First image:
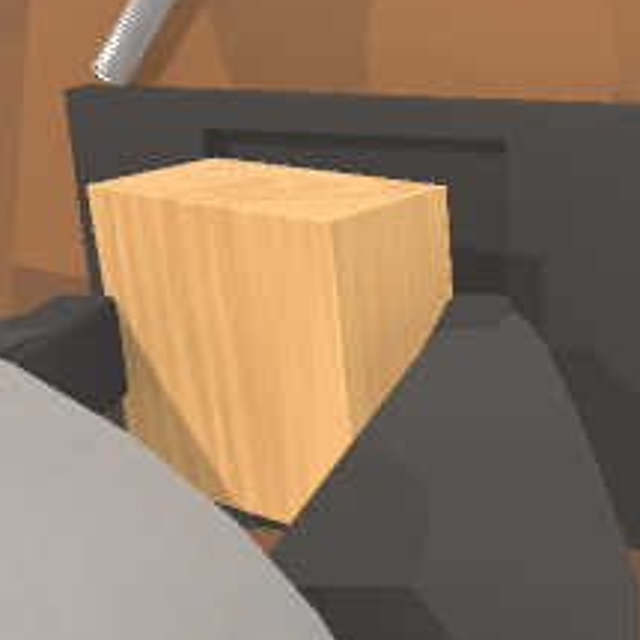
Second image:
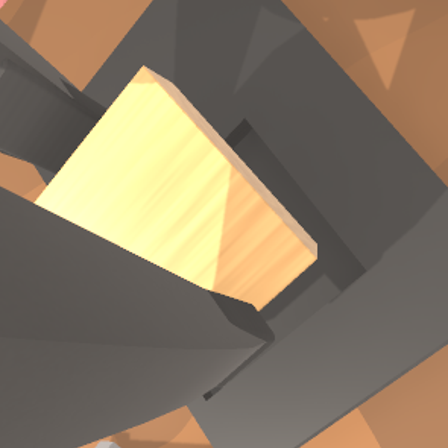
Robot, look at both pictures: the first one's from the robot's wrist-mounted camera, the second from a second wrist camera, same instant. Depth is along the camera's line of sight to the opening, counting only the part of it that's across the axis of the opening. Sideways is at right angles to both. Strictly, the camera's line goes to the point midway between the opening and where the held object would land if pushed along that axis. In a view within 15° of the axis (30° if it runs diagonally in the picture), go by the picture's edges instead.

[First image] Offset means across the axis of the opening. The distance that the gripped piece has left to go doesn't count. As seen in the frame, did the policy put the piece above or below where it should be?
Above
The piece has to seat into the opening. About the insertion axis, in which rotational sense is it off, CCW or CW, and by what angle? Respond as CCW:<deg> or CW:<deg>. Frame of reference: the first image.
CCW:2
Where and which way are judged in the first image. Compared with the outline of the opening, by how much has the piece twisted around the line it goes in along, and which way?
Anticlockwise, 2°.
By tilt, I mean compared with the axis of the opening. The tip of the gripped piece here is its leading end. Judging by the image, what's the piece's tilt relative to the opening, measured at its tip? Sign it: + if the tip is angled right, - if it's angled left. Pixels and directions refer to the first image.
25°
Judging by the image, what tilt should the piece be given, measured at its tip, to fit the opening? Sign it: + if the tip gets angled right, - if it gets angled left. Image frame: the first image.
-25°
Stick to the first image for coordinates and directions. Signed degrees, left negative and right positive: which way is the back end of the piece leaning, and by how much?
-25°
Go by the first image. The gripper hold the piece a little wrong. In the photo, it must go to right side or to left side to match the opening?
Left side
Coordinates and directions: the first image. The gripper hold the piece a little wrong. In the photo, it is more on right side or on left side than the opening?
Right side
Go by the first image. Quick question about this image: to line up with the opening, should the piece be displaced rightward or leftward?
It should be displaced leftward.
